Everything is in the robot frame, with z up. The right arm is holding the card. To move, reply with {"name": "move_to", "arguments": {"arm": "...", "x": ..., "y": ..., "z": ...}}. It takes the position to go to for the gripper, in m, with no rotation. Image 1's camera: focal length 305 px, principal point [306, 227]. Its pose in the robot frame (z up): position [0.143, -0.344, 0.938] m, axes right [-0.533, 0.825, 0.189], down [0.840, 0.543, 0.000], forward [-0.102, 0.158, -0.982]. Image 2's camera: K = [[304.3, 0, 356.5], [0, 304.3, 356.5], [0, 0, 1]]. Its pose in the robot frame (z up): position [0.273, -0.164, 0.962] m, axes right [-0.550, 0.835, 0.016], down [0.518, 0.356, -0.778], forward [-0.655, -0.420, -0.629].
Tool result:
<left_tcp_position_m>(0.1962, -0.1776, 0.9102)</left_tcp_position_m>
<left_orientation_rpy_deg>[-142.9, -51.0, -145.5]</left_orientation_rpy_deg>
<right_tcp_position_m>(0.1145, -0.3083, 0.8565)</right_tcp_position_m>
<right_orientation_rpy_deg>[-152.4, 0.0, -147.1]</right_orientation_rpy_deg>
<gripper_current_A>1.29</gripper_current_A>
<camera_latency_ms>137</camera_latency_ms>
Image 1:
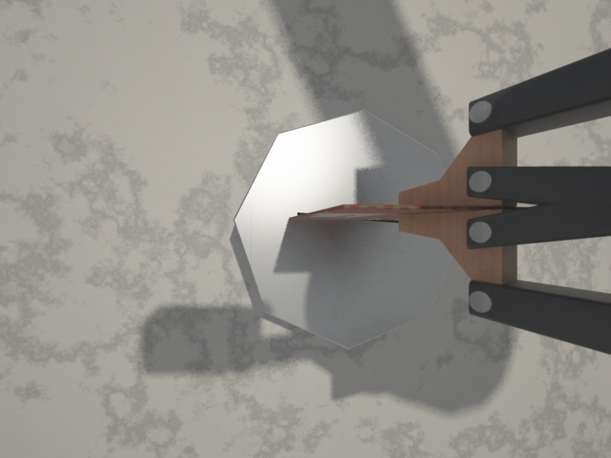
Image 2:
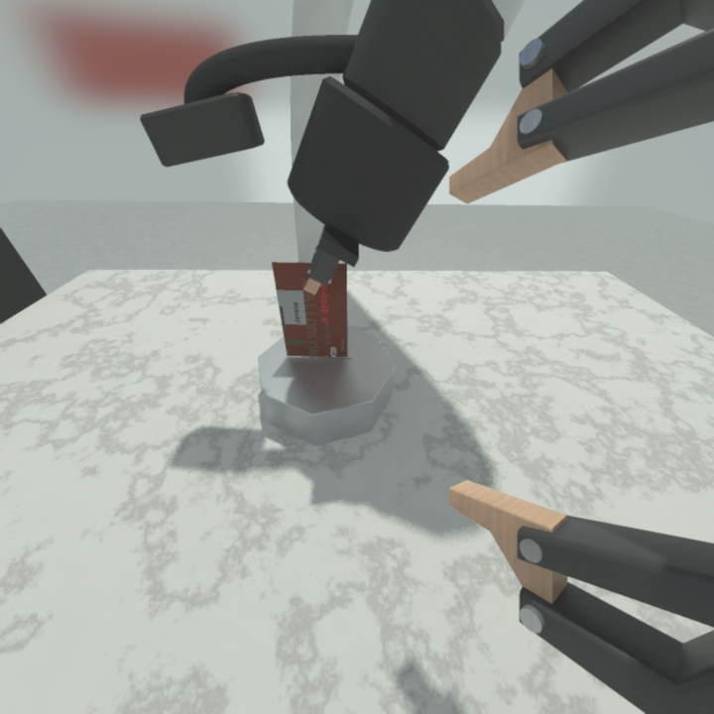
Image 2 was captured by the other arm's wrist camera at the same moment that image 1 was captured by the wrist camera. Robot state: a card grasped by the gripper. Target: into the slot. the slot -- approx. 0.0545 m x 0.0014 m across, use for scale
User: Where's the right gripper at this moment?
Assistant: (0.1145, -0.3083, 0.8565)

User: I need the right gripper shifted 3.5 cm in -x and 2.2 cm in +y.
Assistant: {"name": "move_to", "arguments": {"arm": "right", "x": 0.0795, "y": -0.2863, "z": 0.8565}}
